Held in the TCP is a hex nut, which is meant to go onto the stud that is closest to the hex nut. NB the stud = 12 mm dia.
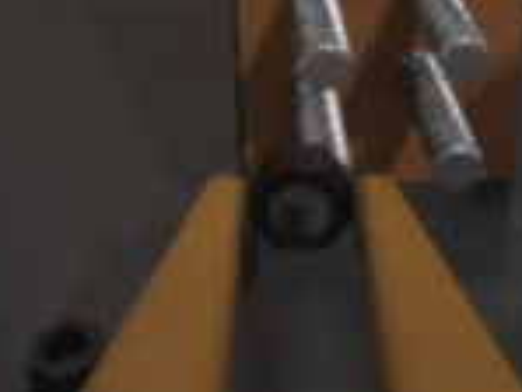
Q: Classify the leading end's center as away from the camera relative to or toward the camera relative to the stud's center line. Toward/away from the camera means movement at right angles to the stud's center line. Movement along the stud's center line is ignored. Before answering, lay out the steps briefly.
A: Leading end at (300, 180), stud at (325, 176)
Gap along the axis ≈ 10.9 mm
Pushed straight on, it lands at (297, 150)
Its miss has a component of 29.4 px toward the camera
Scale that way ≈ 3.71 px/mm
Offset = 29.4 / 3.71 = 7.9 mm
=> Toward

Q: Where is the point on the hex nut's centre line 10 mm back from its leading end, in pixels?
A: (300, 211)

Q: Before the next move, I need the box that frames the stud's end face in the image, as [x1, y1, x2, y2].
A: [301, 155, 350, 197]

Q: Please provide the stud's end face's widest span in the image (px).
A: 50 px

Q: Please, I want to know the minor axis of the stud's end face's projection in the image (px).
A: 42 px

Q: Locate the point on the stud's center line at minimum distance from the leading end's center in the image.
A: (330, 207)

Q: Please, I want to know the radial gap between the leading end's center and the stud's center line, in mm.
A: 9.7 mm
